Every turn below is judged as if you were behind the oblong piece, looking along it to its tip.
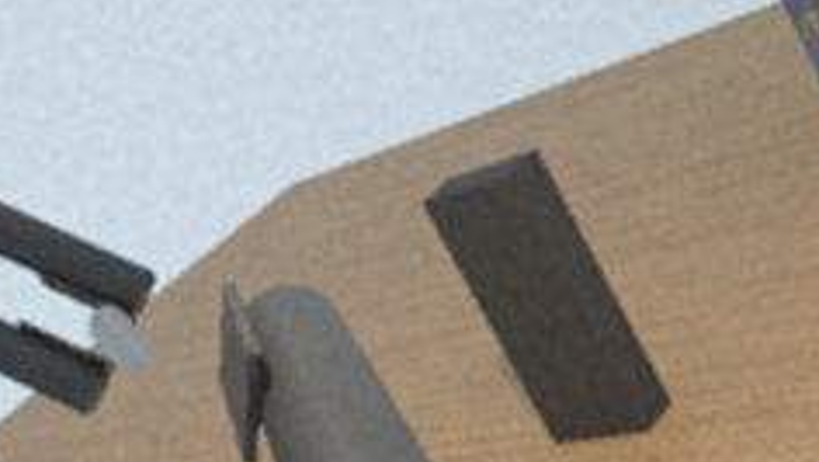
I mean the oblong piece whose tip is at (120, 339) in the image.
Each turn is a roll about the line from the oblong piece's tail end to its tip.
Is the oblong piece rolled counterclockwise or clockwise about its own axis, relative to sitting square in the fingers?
counterclockwise
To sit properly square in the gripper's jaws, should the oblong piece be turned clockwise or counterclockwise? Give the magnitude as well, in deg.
23° clockwise
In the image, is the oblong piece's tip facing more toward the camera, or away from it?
toward
